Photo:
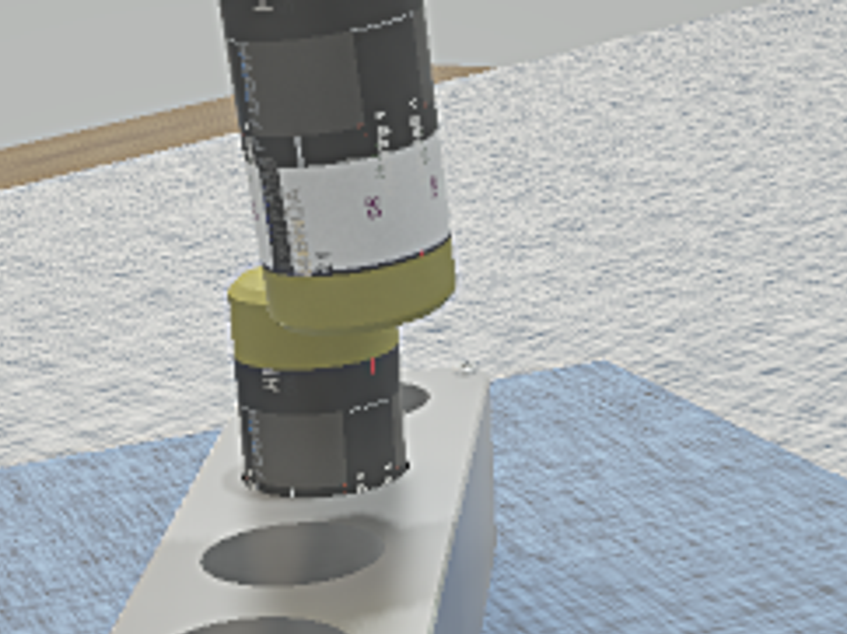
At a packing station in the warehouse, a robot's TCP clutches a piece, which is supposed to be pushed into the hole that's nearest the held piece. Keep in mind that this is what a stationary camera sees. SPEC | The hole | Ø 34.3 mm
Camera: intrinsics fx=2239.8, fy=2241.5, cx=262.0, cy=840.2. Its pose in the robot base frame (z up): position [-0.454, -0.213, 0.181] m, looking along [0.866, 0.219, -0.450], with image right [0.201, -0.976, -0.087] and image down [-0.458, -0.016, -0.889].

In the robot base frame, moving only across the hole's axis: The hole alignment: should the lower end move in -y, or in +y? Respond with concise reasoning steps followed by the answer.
Move right ≈ -16.2 mm, along [0.20, -0.98, 0.00]
Move away from the camera ≈ 3.2 mm, along [0.98, 0.20, 0.00]
y: -16.2 × -0.98 + 3.2 × 0.2 = 16.5 mm
=> +y
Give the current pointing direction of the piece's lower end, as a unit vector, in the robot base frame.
[0.05, -0.06, -1.00]
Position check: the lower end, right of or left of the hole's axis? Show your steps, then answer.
Lower end at [364, 309], hole at [292, 553]
Gap along the axis ≈ 44.7 mm
Pushed straight in, it lands at [380, 552]
Its miss has a component of 88.0 px right
Scale that way ≈ 5.44 px/mm
Offset = 88.0 / 5.44 = 16.2 mm
=> Right
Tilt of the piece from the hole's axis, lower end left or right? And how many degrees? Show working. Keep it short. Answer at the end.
Lower end at [364, 309]
50 mm back along its center line: [322, 10]
If it were straight, that would be at [343, 6]
The difference has a component of 21.7 px left
At about 6.11 px/mm, that's 21.7 / 6.11 = 3.6 mm
Its top leans asin(3.6 / 50) = 4° that way, so its lower end points right
=> 4° right
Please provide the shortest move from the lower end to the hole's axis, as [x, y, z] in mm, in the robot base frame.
[-0.1, 16.5, 0.0]
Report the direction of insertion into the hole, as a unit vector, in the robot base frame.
[0.00, 0.00, -1.00]
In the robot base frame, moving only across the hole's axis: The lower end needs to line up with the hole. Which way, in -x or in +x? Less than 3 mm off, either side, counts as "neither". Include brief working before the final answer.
Move right ≈ -16.2 mm, along [0.20, -0.98, 0.00]
Move away from the camera ≈ 3.2 mm, along [0.98, 0.20, 0.00]
x: -16.2 × 0.2 + 3.2 × 0.98 = -0.1 mm
=> neither
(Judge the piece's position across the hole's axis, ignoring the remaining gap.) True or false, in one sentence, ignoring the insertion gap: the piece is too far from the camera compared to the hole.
False, it is not too far from the camera.
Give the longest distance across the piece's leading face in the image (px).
167
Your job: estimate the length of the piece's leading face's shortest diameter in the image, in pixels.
46
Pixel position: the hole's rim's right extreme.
[384, 545]
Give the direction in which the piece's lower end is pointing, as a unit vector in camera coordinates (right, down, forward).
[0.16, 0.87, 0.48]
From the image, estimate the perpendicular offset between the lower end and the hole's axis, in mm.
16.5
